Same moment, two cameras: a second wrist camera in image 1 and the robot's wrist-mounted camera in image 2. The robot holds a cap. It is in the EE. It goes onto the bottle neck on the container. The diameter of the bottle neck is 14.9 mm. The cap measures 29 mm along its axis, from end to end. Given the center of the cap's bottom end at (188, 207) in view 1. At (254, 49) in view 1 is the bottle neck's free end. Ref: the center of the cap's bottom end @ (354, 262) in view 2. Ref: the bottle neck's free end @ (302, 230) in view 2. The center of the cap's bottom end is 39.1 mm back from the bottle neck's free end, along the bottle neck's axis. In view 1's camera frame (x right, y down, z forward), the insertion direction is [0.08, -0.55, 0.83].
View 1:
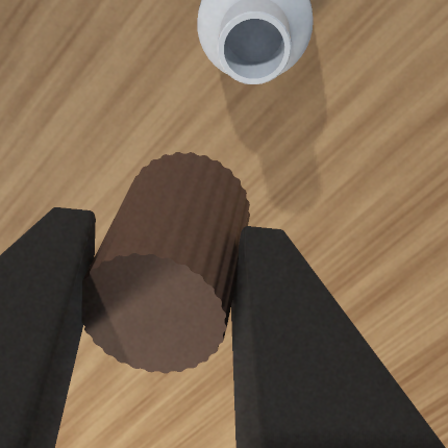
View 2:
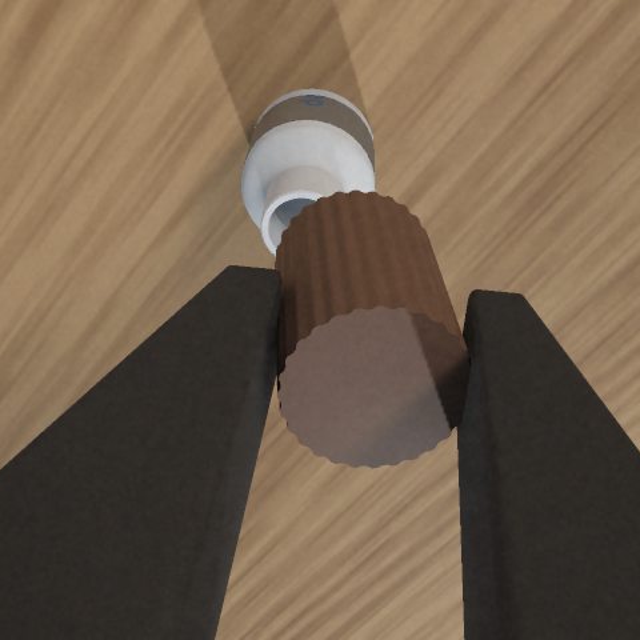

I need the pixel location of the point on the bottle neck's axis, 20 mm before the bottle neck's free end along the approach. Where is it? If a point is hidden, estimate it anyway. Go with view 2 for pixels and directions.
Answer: (295, 287)
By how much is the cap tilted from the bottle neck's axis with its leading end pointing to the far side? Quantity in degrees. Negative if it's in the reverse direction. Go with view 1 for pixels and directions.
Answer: -1
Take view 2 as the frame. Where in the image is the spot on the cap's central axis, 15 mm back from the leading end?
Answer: (364, 322)
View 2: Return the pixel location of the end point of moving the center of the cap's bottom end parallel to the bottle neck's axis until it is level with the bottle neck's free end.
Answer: (356, 150)
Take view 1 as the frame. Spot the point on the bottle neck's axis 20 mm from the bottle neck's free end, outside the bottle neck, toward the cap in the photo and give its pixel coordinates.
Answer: (253, 84)
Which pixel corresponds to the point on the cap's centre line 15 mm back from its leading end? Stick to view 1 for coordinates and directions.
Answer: (171, 258)
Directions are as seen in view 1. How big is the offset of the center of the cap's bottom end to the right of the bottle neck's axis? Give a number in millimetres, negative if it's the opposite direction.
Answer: -9
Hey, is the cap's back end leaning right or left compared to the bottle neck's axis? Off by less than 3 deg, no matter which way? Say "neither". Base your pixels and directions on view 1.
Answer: left
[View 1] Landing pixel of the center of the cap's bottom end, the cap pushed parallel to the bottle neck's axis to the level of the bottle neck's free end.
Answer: (204, 116)
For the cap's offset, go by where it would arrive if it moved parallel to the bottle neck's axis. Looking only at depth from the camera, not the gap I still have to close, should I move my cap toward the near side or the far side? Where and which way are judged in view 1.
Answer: Toward the near side.
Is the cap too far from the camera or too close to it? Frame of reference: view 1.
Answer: Too far from the camera, by 15 mm.
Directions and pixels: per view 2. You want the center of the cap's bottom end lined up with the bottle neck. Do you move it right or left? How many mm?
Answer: left, 8 mm
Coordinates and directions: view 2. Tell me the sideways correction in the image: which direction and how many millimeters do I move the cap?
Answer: Left, 8 mm
